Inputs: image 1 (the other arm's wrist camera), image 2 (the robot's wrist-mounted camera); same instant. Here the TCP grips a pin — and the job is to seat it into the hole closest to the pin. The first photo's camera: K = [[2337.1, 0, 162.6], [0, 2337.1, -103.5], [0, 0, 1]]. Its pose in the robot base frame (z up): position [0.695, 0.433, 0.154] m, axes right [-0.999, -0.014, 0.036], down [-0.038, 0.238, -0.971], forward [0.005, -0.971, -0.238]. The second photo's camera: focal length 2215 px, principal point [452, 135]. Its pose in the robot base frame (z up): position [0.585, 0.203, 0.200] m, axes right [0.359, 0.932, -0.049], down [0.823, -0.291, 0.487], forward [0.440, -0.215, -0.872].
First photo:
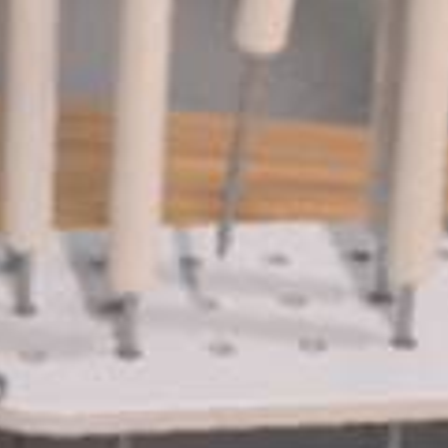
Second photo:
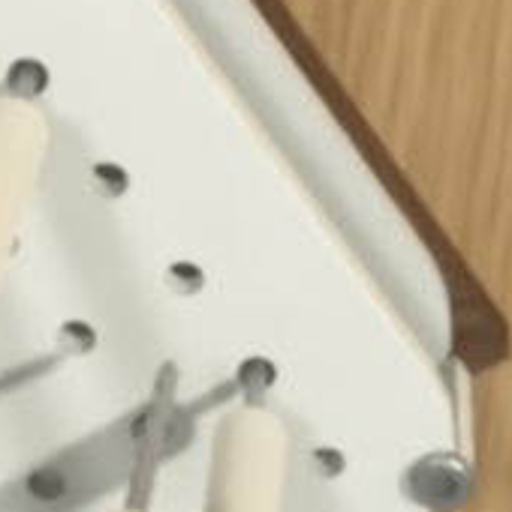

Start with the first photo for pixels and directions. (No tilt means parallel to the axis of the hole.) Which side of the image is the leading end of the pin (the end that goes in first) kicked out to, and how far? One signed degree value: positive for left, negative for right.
6°
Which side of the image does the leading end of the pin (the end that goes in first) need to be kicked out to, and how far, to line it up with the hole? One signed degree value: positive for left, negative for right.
-6°
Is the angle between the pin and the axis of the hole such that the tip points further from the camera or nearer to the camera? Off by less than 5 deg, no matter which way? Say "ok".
ok
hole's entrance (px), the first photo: [220, 349]
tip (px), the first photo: [219, 263]
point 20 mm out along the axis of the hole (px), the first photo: [228, 221]
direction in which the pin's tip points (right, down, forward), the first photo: [-0.15, 0.93, 0.34]
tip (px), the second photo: [171, 358]
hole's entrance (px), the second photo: [184, 279]
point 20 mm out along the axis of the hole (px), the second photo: [164, 387]
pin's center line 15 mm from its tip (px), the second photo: [154, 433]
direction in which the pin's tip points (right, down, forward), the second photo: [-0.01, -0.36, 0.93]
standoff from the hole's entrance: 13 mm
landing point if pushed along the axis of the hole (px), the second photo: [184, 287]
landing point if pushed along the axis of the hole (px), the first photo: [214, 347]
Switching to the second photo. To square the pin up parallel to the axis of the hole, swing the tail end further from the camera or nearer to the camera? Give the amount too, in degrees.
further, 6 deg
